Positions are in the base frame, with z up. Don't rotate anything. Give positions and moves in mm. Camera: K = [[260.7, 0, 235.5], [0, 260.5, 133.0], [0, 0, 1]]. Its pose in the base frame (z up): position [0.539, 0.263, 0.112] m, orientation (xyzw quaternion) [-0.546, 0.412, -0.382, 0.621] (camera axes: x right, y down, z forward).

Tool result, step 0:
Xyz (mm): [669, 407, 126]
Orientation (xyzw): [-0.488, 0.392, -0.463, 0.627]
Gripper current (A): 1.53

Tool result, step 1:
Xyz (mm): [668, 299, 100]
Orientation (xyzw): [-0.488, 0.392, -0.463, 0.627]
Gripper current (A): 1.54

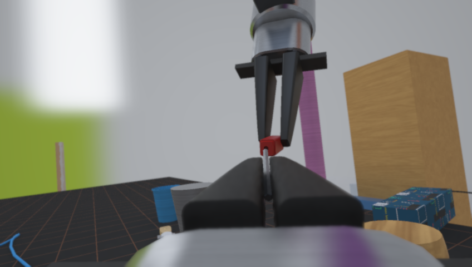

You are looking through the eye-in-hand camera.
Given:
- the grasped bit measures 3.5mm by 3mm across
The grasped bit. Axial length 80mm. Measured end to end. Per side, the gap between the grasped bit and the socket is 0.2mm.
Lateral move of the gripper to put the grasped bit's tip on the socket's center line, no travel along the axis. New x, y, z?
[668, 303, 100]
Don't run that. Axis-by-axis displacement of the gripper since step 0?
[-1, -108, -26]
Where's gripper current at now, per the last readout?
1.54 A
